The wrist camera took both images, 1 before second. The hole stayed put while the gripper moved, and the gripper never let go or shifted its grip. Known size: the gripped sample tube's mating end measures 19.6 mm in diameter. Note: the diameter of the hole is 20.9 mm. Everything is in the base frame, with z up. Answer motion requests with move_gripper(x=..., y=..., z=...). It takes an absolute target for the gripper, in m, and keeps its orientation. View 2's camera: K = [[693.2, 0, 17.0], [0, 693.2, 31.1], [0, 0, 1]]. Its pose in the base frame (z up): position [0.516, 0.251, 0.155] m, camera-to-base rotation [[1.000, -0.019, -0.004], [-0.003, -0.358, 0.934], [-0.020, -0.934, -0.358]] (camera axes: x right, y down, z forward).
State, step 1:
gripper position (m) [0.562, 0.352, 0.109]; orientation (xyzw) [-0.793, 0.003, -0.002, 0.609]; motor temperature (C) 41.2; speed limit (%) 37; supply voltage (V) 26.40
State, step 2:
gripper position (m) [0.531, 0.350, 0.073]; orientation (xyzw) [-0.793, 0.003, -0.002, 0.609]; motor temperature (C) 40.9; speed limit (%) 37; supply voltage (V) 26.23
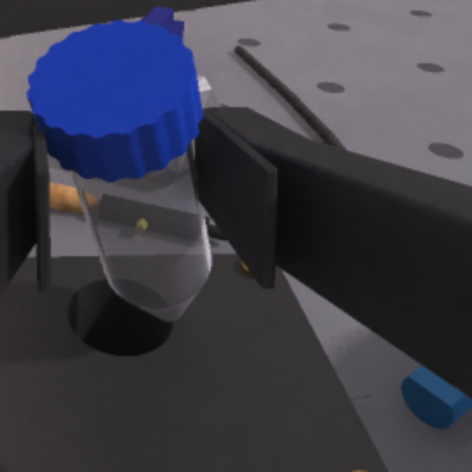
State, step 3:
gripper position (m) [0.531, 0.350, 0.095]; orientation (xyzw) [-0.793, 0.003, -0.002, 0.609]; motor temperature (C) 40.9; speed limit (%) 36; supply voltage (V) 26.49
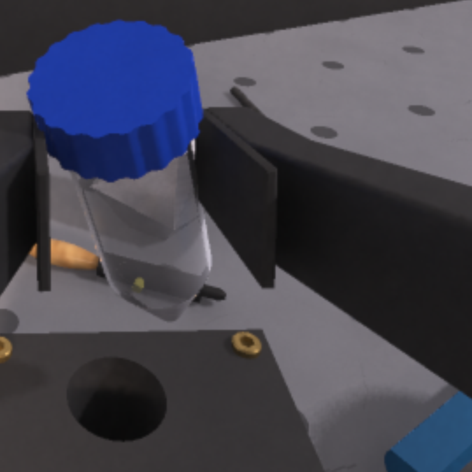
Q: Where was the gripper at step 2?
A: [0.531, 0.350, 0.073]
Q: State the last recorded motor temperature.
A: 40.9 C
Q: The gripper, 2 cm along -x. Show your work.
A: Now at [0.531, 0.350, 0.095]
Move by [-0.020, 0.000, 0.000]
x: 0.531 - 0.020 = 0.511
y: 0.350 + 0.000 = 0.350
z: 0.095 + 0.000 = 0.095
Answer: move_gripper(x=0.511, y=0.350, z=0.095)
